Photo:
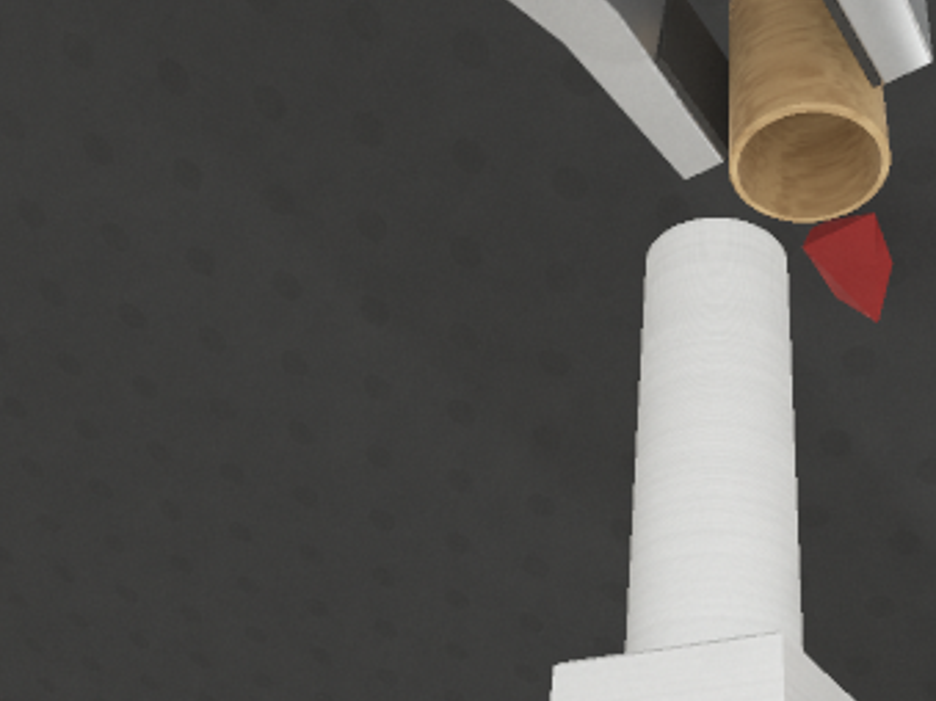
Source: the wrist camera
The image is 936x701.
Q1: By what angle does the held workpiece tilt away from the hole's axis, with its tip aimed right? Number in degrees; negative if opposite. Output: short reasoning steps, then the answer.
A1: Tip at (716, 266)
50 mm back along its center line: (714, 604)
If it were straight, that would be at (714, 604)
The difference has a component of 0.0 px left
At about 8.75 px/mm, that's 0.0 / 8.75 = 0.0 mm
Its rear end leans asin(0.0 / 50) = 0° that way
Final answer: 0

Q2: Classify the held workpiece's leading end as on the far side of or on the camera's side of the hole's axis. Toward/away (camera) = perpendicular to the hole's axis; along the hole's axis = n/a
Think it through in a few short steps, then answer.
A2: Tip at (716, 266), hole at (809, 168)
Gap along the axis ≈ 24.8 mm
Pushed straight in, it lands at (717, 141)
Its miss has a component of 30.6 px towards the camera
Scale that way ≈ 4.81 px/mm
Offset = 30.6 / 4.81 = 6.4 mm
Final answer: camera's side

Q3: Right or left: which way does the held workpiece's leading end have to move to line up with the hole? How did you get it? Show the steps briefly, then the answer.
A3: Tip at (716, 266), hole at (809, 168)
Gap along the axis ≈ 24.8 mm
Pushed straight in, it lands at (717, 141)
Its miss has a component of 91.1 px left
Scale that way ≈ 6.47 px/mm
Offset = 91.1 / 6.47 = 14.1 mm
Final answer: right

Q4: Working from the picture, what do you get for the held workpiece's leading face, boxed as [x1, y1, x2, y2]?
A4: [646, 217, 786, 309]
